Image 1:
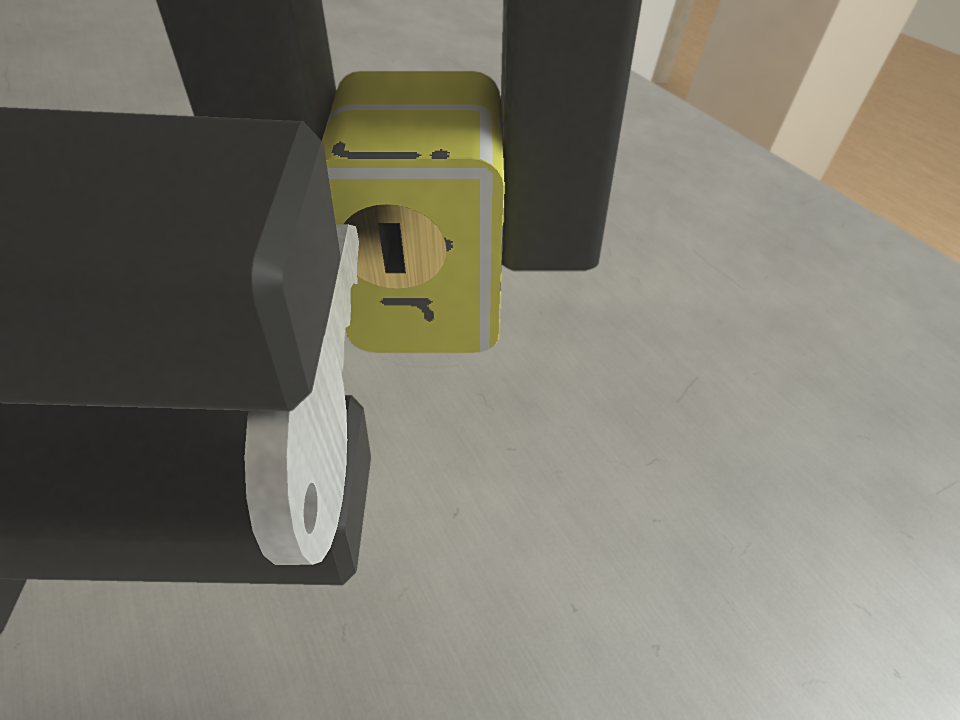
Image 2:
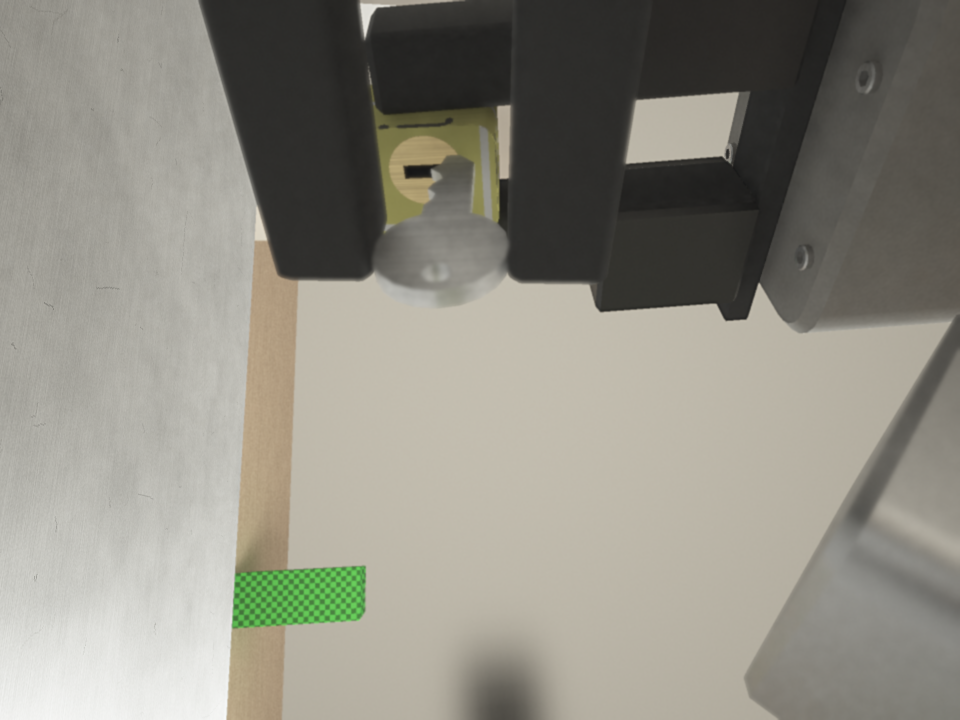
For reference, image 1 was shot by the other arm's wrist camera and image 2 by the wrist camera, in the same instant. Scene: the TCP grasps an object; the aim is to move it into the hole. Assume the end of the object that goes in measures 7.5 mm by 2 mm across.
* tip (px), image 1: [348, 234]
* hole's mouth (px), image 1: [392, 248]
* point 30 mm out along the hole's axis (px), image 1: [364, 456]
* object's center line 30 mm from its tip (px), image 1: [301, 464]
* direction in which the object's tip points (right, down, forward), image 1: [0.00, -0.77, 0.64]
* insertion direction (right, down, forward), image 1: [0.00, -0.77, 0.64]
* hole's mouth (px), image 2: [426, 171]
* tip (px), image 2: [453, 160]
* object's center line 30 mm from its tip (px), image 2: [440, 263]
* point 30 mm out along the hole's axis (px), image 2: [407, 270]
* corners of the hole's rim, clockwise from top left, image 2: [402, 165], [447, 163], [449, 177], [405, 178]
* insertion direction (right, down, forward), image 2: [0.03, -0.70, 0.71]
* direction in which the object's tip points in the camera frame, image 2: [0.03, -0.70, 0.71]
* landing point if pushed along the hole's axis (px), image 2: [455, 149]
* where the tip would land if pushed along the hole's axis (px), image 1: [353, 211]

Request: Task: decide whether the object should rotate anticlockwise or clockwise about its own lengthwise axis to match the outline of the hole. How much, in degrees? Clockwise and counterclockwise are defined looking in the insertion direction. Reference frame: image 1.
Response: clockwise, 1 degree

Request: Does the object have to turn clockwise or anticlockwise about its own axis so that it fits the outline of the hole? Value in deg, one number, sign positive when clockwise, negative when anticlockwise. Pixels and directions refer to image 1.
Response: 1

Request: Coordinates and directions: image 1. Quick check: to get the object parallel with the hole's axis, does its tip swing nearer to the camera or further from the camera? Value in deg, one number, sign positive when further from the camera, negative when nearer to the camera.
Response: 0

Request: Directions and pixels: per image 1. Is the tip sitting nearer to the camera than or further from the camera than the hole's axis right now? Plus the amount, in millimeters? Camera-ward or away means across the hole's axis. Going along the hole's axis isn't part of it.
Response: nearer, 4.4 mm

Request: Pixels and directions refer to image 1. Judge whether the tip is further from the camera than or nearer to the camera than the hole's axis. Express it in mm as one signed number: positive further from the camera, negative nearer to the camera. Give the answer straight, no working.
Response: -4.4

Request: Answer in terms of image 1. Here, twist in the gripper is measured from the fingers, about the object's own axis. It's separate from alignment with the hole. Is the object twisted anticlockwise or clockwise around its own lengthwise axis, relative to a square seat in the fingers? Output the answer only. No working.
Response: anticlockwise
